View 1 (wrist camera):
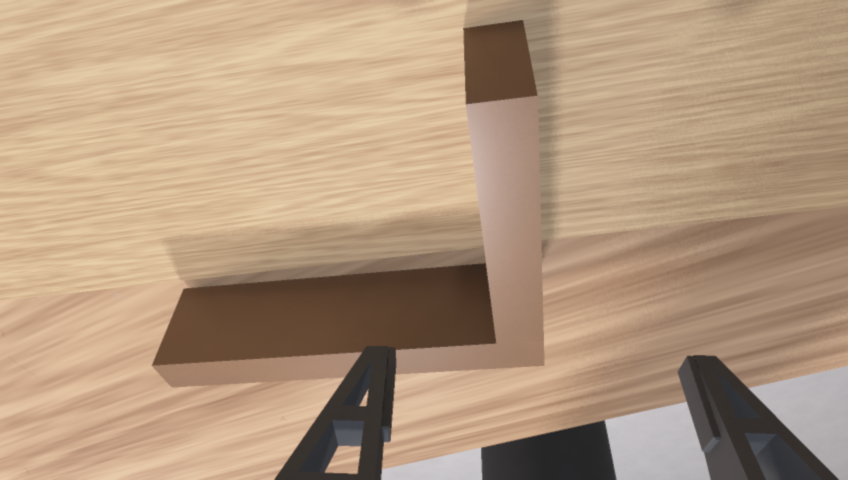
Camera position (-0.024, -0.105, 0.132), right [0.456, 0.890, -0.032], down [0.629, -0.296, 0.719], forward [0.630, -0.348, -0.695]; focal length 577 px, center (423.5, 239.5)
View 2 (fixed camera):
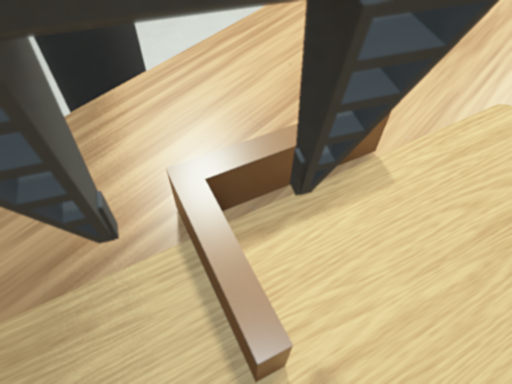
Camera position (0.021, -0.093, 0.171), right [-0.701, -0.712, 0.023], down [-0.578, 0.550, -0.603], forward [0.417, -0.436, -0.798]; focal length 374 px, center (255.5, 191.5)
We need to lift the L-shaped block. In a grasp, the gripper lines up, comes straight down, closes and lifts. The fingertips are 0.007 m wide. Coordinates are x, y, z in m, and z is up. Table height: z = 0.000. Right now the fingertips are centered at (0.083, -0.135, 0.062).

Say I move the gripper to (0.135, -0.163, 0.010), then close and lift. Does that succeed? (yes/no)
no

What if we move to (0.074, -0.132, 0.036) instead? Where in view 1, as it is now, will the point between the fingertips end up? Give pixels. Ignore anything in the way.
(525, 240)

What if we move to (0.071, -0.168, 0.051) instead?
(381, 325)

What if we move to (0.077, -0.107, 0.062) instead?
(663, 311)
